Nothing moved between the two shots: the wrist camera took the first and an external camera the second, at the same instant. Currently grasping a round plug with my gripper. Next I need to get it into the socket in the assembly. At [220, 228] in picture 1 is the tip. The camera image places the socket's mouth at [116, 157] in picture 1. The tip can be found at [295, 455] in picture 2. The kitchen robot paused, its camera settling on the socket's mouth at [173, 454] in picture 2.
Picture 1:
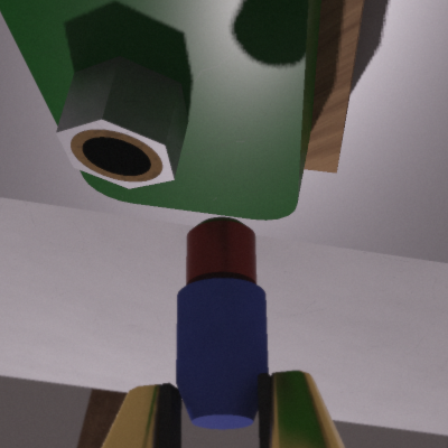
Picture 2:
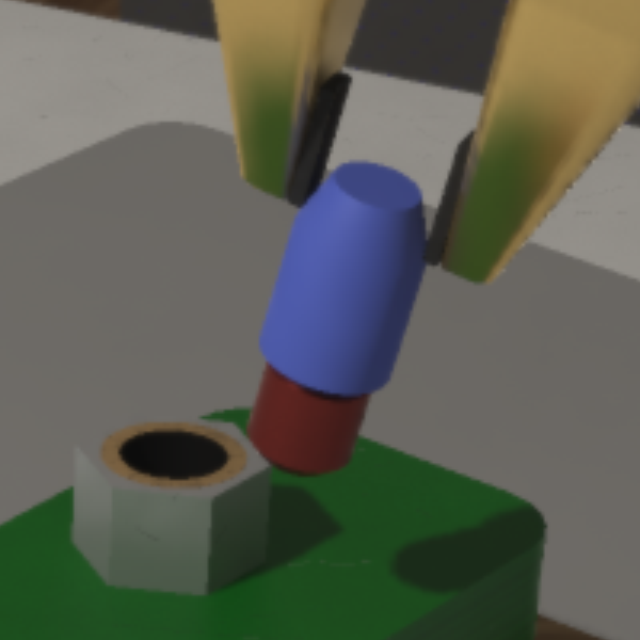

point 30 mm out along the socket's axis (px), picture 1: [77, 301]
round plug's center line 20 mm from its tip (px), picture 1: [221, 327]
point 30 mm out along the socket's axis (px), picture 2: [185, 230]
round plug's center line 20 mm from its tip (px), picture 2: [338, 313]
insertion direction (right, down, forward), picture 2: [-0.05, 0.84, 0.53]
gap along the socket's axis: 0.94 cm
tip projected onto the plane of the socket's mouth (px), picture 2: [290, 525]
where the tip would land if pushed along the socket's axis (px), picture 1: [230, 185]
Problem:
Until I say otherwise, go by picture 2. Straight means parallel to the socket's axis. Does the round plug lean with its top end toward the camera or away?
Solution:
toward
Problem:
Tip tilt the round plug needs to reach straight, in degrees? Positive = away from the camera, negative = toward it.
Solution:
-5°
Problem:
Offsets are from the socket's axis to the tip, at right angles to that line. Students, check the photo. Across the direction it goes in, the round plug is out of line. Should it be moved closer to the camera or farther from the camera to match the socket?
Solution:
Farther
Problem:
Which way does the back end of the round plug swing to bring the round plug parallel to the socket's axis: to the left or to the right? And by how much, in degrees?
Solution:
left, 11°
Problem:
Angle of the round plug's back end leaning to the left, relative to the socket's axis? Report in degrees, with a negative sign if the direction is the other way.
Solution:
-11
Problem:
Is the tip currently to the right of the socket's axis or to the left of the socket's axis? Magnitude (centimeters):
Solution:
right, 1.47 cm
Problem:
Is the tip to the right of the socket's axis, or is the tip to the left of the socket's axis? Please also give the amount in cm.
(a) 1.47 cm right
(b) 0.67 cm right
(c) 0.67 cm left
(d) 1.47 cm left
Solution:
a
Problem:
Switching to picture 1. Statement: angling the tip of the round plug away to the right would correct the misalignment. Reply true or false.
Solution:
true
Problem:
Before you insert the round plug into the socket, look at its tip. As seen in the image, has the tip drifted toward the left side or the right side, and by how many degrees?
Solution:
The left side, 11 degrees
